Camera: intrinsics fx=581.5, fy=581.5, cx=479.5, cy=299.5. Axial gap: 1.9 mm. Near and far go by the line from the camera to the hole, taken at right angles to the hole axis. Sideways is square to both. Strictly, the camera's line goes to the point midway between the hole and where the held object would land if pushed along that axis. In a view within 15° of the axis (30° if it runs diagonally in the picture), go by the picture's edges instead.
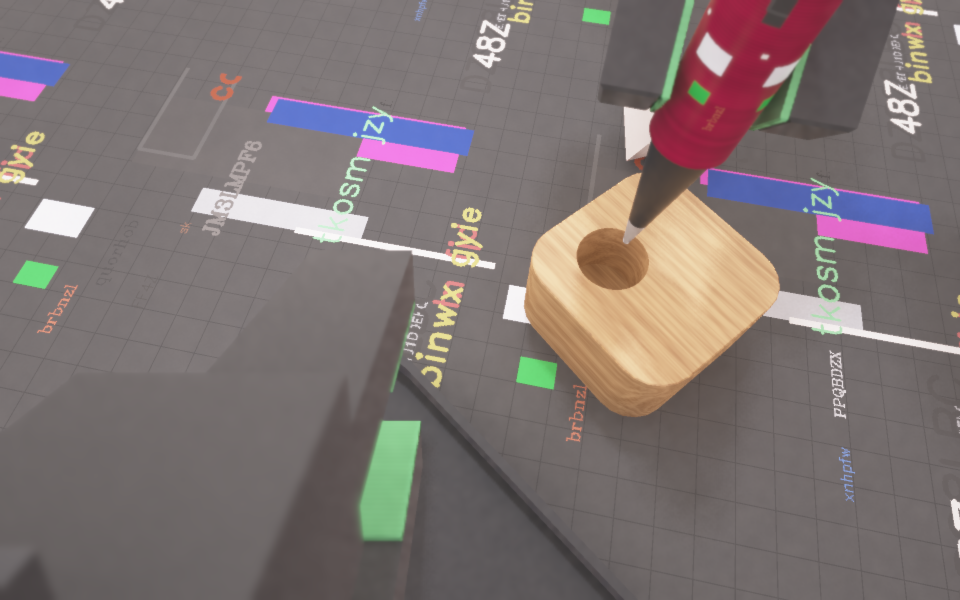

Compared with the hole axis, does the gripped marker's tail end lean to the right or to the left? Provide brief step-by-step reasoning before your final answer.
Leading end at (625, 241)
50 mm back along its center line: (701, 117)
If it were straight, that would be at (681, 113)
The difference has a component of 19.8 px to the right
At about 4.81 px/mm, that's 19.8 / 4.81 = 4.1 mm
Its tail end leans asin(4.1 / 50) = 5° that way, so its leading end points to the left
Final answer: Right
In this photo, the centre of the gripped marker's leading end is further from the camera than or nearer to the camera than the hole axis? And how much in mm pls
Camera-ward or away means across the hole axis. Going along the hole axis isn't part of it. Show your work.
Leading end at (625, 241), hole at (612, 258)
Gap along the axis ≈ 1.9 mm
Pushed straight in, it lands at (624, 244)
Its miss has a component of 17.1 px further from the camera
Scale that way ≈ 2.88 px/mm
Offset = 17.1 / 2.88 = 5.9 mm
Final answer: 5.9 mm further
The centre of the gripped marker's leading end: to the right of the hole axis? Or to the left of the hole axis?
Right
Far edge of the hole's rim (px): (624, 230)
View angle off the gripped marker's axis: 37 degrees
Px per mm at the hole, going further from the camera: 2.9
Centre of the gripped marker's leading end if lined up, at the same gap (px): (614, 254)
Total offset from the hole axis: 6.1 mm
